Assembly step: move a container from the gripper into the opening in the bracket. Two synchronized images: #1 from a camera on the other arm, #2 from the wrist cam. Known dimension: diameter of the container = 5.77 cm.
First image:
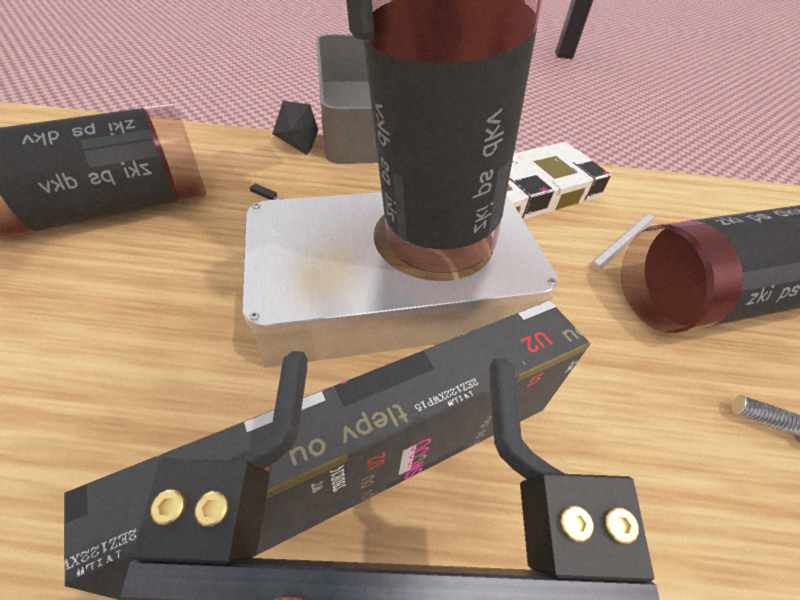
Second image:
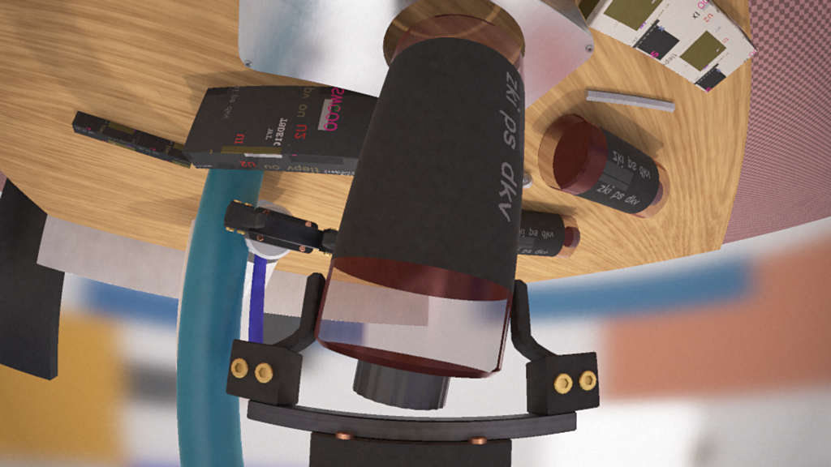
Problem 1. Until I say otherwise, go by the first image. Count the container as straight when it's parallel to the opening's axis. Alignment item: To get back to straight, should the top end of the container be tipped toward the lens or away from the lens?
The top end should be tipped 5.9° away from the lens.

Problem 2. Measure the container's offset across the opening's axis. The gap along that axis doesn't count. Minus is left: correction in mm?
-4.0 mm

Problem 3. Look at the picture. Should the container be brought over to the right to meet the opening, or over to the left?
left

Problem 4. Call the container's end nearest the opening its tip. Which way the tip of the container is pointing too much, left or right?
It points too much to the right.

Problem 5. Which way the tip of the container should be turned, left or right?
It should be turned to the left.

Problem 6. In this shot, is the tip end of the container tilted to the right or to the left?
It's tilted to the right.
